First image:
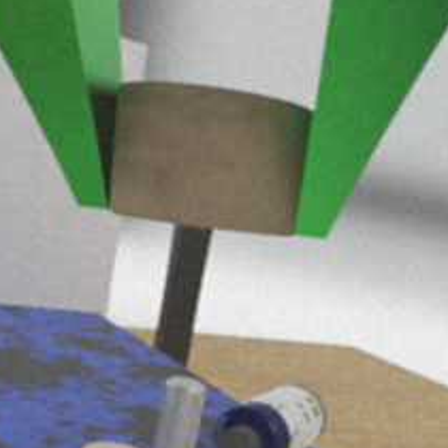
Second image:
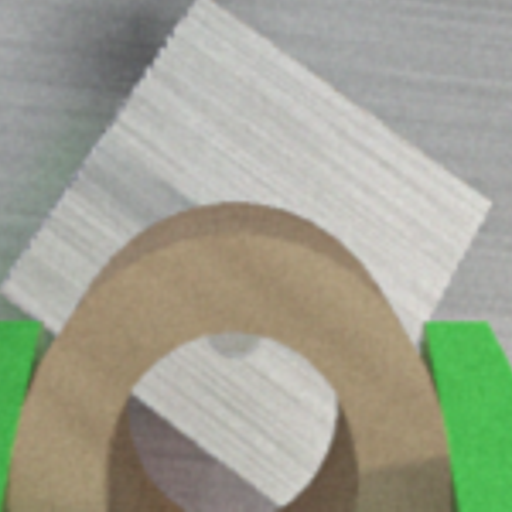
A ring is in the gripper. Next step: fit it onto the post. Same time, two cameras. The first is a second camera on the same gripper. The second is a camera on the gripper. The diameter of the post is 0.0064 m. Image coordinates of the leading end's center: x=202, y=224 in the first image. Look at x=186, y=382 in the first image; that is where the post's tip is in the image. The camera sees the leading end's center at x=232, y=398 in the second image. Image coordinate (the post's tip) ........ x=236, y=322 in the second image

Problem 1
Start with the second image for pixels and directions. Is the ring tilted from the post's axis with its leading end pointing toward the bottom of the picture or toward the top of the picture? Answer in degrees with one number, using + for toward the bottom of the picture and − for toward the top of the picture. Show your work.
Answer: Leading end at x=232, y=398
10 mm back along its center line: x=232, y=443
If it were straight, that would be at x=243, y=443
The difference has a component of 0.8 px toward the top of the picture
At about 17.55 px/mm, that's 0.8 / 17.55 = 0.0 mm
Its back end leans asin(0.0 / 10) = 0° that way
Final answer: 0
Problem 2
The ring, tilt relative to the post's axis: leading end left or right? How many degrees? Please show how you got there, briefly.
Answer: Leading end at x=232, y=398
10 mm back along its center line: x=232, y=443
If it were straight, that would be at x=243, y=443
The difference has a component of 11.6 px left
At about 15.09 px/mm, that's 11.6 / 15.09 = 0.8 mm
Its back end leans asin(0.8 / 10) = 5° that way, so its leading end points right
Final answer: Right, 5°
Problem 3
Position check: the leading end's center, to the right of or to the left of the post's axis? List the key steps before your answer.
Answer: Leading end at x=232, y=398, post at x=236, y=322
Gap along the axis ≈ 23.6 mm
Pushed straight on, it lands at x=214, y=322
Its miss has a component of 21.8 px left
Scale that way ≈ 10.57 px/mm
Offset = 21.8 / 10.57 = 2.1 mm
Final answer: Left
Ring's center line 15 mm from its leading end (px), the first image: x=215, y=110
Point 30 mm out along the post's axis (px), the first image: x=225, y=180
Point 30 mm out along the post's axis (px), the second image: x=269, y=424
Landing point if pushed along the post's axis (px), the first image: x=173, y=379
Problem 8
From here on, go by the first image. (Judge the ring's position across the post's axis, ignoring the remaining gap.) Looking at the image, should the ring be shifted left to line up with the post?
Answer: No
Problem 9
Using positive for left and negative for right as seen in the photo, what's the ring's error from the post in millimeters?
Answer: +2.1 mm
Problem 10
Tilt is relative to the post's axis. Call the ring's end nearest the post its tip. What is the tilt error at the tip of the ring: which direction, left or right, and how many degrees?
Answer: Right, 4°
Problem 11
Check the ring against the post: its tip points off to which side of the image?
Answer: Right
